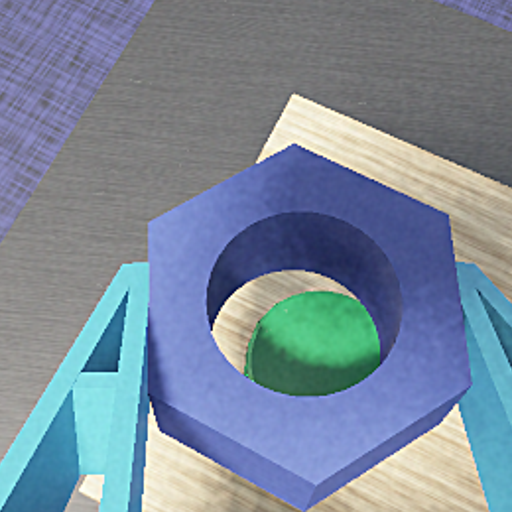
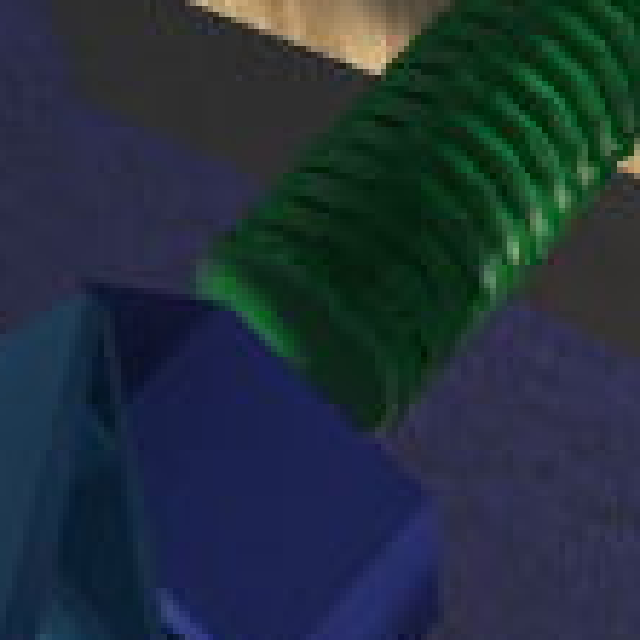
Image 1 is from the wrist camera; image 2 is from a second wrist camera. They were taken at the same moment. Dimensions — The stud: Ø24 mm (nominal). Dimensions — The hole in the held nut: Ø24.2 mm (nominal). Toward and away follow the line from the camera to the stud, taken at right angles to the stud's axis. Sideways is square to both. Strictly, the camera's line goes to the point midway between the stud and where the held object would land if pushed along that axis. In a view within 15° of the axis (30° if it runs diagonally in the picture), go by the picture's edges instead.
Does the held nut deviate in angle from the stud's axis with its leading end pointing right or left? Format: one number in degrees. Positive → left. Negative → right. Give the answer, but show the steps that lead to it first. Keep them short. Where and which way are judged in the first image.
Leading end at [294, 349]
20 mm back along its center line: [303, 301]
If it were straight, that would be at [307, 307]
The difference has a component of 5.0 px left
At about 8.16 px/mm, that's 5.0 / 8.16 = 0.6 mm
Its back end leans asin(0.6 / 20) = 2° that way, so its leading end points right
So: -2
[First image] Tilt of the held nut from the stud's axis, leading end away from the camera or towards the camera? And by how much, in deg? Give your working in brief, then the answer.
Leading end at [294, 349]
20 mm back along its center line: [303, 301]
If it were straight, that would be at [307, 307]
The difference has a component of 4.5 px away from the camera
At about 7.71 px/mm, that's 4.5 / 7.71 = 0.6 mm
Its back end leans asin(0.6 / 20) = 2° that way, so its leading end points towards the camera
So: 2° towards
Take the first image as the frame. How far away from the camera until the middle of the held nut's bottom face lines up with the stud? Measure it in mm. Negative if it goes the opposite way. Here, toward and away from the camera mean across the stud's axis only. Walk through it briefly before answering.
The first image: leading end at [294, 349], stud at [323, 362]
The second image: leading end at [262, 443], stud at [289, 346]
Let g be the gap along the axis, d the offset away from the first image's camera, and s the offset to the right in the first image
s ≈ -4.6 mm
In the first image it looks 0.0 mm out along the axis: 0.27 g + 0.96 d + 0.05 s = 0.0
In the second image it looks 8.3 mm out along the axis: 0.91 g + 0.24 d - 0.34 s = 8.3
Solving: g = 7.9 mm, d = -2.0 mm
So: 2.0
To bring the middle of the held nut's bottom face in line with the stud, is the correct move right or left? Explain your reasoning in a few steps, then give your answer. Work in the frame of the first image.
Leading end at [294, 349], stud at [323, 362]
Gap along the axis ≈ 7.9 mm
Pushed straight on, it lands at [290, 363]
Its miss has a component of 30.9 px left
Scale that way ≈ 6.77 px/mm
Offset = 30.9 / 6.77 = 4.6 mm
So: Right
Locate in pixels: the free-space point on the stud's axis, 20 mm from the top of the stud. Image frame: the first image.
[339, 324]
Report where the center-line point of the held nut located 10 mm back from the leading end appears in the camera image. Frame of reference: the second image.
[190, 521]
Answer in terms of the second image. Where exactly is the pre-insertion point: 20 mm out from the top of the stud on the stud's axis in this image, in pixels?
[147, 499]
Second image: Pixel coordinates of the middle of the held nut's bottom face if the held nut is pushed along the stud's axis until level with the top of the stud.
[315, 385]
